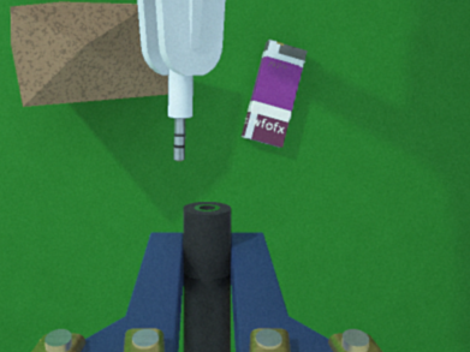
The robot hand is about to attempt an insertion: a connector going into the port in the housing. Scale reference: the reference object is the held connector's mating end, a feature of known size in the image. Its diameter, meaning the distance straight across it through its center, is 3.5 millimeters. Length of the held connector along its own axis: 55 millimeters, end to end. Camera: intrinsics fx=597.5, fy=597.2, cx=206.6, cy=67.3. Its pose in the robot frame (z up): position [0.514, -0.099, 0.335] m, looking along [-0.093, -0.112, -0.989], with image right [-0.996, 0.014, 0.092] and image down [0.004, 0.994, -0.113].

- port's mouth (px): x=207, y=207
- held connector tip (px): x=179, y=160
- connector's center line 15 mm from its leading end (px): x=180, y=112
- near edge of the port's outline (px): x=207, y=210
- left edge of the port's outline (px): x=198, y=207
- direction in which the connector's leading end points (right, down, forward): [-0.03, 1.00, 0.09]
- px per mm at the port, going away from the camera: 1.2
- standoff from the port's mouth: 2.6 mm
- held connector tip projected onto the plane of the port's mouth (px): x=179, y=168
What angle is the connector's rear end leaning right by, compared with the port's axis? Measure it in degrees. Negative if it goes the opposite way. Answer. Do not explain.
+1
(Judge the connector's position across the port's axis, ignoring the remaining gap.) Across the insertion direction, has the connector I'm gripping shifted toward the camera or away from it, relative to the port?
It has shifted away from the camera.
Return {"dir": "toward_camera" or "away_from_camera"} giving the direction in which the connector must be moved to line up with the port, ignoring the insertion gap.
{"dir": "toward_camera"}
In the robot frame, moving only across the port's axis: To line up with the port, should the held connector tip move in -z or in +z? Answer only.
+z
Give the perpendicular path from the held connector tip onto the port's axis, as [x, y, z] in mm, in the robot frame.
[-4.5, 6.9, 44.5]
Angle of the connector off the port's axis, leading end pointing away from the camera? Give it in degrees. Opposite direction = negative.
+3
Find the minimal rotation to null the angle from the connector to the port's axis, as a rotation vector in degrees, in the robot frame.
[3, 0, 1]
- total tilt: 3 deg
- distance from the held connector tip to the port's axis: 45.3 mm
